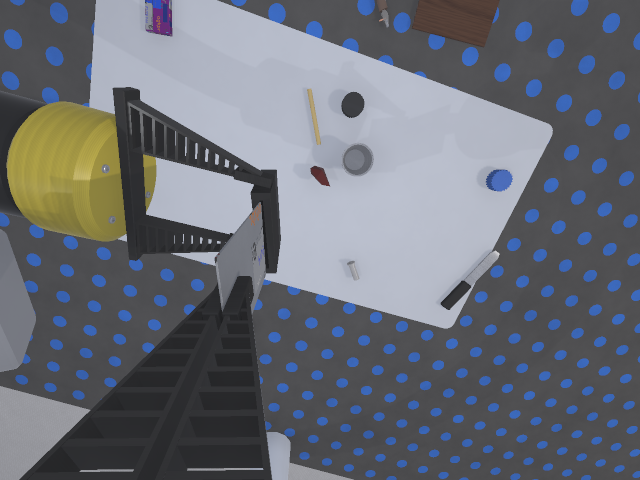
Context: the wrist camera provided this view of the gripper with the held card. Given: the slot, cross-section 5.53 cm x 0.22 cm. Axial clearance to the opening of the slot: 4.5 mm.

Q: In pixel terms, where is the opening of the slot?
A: (264, 237)
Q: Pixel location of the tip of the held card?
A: (263, 240)
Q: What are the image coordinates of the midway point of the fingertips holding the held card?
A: (237, 285)
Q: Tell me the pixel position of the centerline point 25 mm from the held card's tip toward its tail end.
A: (255, 255)
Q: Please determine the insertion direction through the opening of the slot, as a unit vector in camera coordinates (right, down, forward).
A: [-0.06, -0.51, 0.86]
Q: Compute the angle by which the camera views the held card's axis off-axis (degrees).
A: 24
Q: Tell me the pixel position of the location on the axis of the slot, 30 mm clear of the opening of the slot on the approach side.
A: (258, 261)
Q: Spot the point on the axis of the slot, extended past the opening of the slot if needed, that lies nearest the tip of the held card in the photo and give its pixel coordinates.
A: (263, 240)
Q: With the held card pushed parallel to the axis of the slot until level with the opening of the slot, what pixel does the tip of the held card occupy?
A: (263, 236)
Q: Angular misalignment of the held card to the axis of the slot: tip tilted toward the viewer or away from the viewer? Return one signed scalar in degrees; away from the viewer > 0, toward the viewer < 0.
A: 8
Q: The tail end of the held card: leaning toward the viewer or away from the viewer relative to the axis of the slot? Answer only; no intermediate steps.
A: Toward
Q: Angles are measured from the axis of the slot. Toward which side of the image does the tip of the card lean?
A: Right
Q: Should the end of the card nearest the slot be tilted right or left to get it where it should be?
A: left
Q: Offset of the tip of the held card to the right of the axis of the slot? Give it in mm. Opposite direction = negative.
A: -0.6
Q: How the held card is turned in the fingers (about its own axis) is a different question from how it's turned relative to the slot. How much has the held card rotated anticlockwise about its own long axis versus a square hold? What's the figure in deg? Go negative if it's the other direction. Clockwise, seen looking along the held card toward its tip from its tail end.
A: 0
